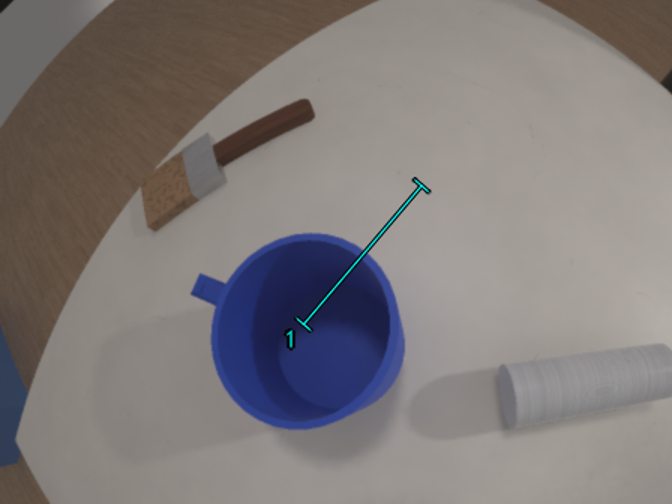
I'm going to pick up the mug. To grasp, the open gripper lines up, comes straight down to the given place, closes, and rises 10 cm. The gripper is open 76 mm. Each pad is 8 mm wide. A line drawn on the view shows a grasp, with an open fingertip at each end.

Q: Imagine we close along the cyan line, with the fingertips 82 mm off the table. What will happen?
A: The fingers miss it, and close on air.
